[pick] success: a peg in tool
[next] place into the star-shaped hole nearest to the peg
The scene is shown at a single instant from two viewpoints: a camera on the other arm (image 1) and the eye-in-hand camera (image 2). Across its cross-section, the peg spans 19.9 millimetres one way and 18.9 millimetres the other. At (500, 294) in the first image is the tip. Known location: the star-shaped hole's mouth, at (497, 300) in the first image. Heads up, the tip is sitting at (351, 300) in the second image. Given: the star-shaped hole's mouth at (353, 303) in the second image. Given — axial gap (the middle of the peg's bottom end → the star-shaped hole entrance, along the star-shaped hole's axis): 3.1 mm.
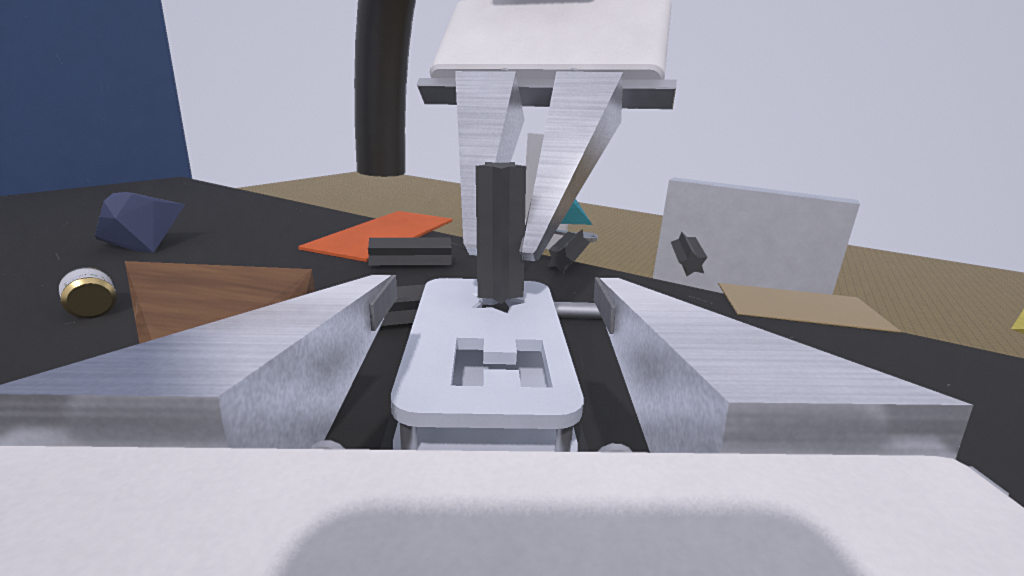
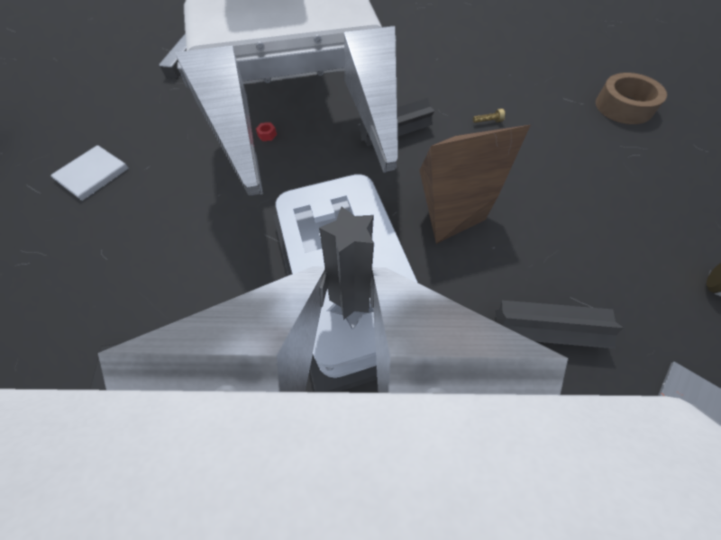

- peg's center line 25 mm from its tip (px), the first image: (500, 239)
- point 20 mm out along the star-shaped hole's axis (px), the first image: (499, 257)
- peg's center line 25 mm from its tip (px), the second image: (350, 274)
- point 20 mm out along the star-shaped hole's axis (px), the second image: (351, 283)
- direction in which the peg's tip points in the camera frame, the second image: [-0.01, 0.52, 0.85]
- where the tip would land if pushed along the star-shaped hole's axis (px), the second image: (351, 303)
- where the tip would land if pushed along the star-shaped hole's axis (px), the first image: (500, 301)
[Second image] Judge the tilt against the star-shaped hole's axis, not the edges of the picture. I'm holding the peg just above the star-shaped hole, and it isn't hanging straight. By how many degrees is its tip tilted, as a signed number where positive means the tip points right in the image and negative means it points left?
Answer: -2°
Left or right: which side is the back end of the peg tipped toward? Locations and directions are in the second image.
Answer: Right
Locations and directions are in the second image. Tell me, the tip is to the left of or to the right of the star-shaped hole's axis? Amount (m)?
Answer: 0.0010 m left
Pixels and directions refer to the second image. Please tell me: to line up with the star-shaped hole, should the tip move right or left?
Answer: right
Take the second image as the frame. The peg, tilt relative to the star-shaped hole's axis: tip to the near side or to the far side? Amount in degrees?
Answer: 0°
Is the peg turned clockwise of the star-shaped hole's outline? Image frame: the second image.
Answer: Yes.
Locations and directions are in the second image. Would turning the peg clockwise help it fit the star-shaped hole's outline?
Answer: No.
